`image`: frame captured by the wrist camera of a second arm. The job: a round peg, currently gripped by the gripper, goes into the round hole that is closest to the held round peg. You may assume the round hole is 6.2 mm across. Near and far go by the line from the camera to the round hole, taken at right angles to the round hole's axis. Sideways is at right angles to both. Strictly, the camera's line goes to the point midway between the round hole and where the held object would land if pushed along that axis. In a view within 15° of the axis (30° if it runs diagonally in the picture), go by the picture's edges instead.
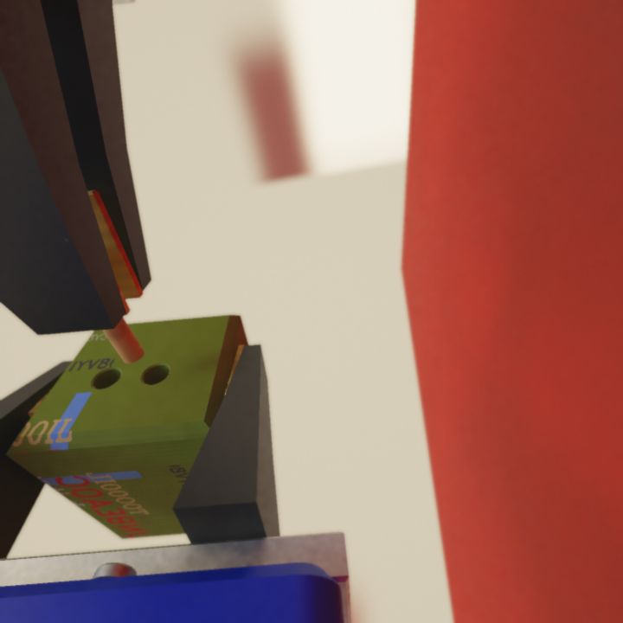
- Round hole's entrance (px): [155, 373]
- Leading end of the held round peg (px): [134, 356]
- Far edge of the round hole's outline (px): [151, 366]
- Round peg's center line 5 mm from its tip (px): [123, 339]
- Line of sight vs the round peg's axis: 57°
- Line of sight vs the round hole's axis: 49°
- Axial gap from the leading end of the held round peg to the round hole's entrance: 7.9 mm
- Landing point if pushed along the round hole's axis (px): [148, 378]
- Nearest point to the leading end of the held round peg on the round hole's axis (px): [142, 350]
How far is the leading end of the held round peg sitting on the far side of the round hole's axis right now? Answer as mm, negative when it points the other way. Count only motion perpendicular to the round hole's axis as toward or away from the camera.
-0.3
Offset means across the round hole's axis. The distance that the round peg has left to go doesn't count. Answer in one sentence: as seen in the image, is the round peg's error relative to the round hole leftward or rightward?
Its error is leftward.
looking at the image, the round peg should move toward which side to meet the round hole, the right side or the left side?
the right side
